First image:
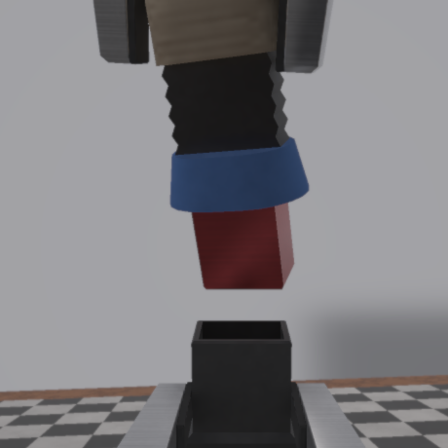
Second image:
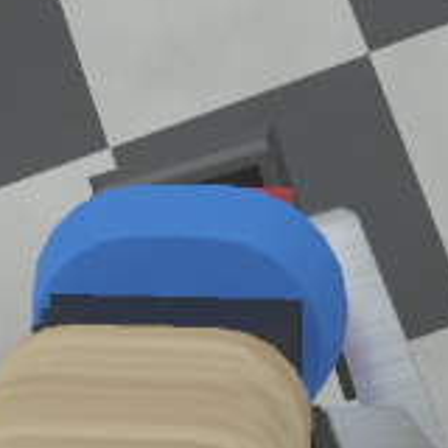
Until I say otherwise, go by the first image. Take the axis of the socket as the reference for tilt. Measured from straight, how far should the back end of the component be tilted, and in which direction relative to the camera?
10.4°, away from the camera

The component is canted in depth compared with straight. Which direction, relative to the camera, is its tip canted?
Away from the camera

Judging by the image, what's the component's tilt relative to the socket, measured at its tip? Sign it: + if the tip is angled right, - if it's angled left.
7.2°

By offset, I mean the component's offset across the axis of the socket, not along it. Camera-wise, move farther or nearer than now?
Nearer

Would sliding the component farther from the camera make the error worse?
Yes

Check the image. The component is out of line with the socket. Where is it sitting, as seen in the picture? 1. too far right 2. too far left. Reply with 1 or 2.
1

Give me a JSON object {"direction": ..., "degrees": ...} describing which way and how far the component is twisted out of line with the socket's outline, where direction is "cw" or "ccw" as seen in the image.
{"direction": "cw", "degrees": 16.3}
